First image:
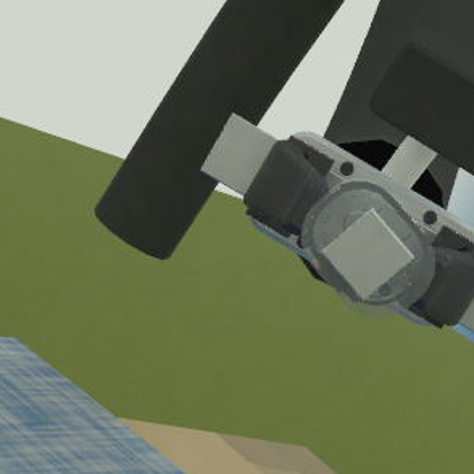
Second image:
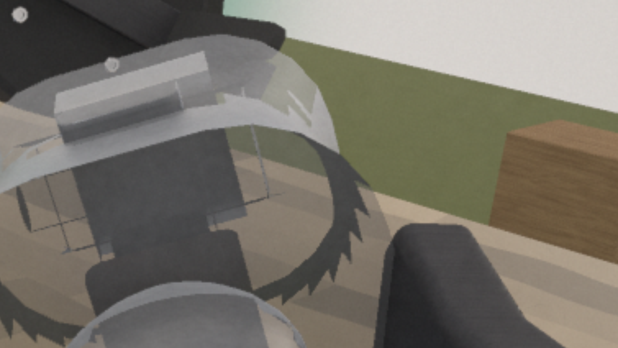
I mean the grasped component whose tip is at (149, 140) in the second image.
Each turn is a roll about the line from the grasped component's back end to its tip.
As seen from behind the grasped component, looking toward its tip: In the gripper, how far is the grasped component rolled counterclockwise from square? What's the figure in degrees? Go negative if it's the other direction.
+18
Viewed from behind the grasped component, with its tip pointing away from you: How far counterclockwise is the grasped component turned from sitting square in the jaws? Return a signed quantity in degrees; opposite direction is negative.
+18
